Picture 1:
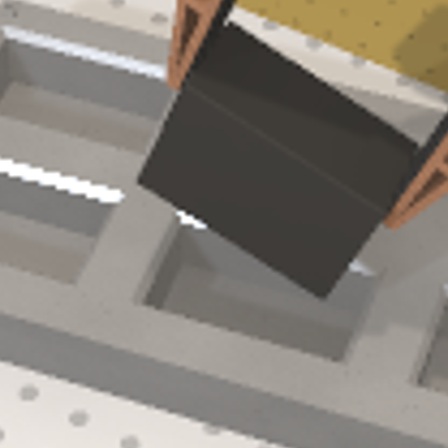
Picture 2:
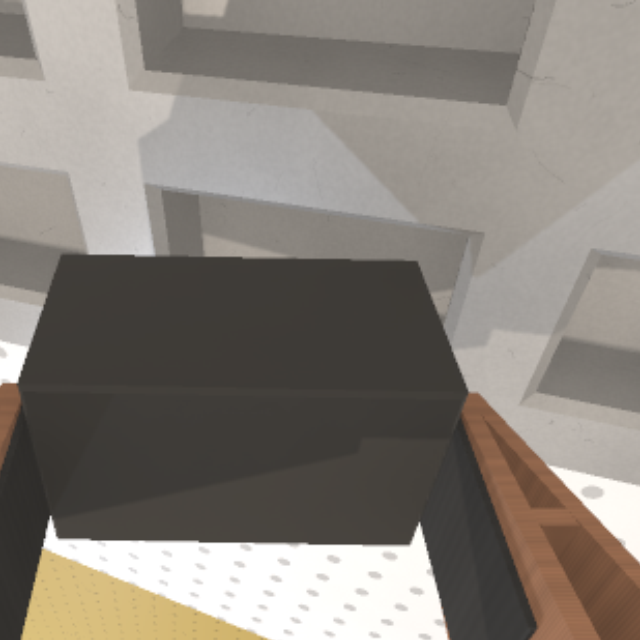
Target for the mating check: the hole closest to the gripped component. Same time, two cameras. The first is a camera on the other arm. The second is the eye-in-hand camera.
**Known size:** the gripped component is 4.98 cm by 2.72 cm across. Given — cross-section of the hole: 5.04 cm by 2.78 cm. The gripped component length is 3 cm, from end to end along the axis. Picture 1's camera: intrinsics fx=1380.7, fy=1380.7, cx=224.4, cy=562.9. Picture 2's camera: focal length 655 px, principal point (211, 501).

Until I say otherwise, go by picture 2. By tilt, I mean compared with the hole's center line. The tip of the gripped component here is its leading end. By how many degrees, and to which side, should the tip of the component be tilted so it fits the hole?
16° to the right

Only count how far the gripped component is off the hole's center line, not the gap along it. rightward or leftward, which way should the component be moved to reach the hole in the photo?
rightward

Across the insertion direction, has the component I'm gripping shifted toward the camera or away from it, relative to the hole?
It has shifted toward the camera.

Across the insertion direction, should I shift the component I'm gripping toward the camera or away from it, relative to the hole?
I should shift it away from the camera.

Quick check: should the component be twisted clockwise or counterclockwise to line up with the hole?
counterclockwise

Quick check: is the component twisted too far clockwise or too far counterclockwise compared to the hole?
clockwise

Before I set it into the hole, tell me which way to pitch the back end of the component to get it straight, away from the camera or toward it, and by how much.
Away from the camera by 15°
